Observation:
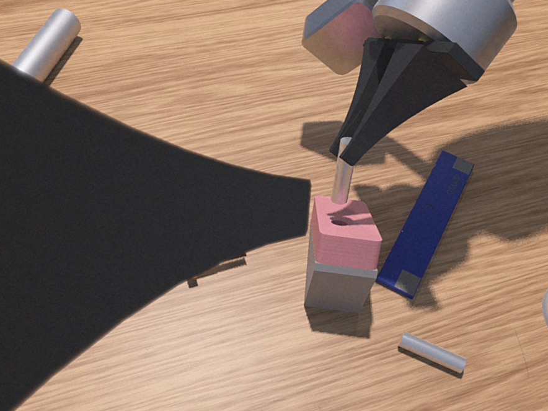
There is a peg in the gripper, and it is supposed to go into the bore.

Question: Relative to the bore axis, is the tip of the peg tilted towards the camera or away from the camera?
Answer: away
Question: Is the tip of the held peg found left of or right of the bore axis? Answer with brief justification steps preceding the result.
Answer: Tip at (338, 199), bore at (339, 223)
Gap along the axis ≈ 12.4 mm
Pushed straight in, it lands at (335, 221)
Its miss has a component of 4.3 px left
Scale that way ≈ 1.85 px/mm
Offset = 4.3 / 1.85 = 2.3 mm
=> left
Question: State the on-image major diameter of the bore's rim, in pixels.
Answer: 17
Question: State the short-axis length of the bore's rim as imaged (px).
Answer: 5
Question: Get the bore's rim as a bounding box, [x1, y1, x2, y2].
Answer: [330, 220, 347, 225]
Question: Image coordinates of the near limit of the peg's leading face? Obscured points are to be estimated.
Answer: (338, 204)
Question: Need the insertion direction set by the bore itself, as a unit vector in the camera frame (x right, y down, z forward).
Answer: [-0.12, 0.95, 0.30]
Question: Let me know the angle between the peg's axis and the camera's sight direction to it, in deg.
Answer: 58
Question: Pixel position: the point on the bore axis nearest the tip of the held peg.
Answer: (343, 201)
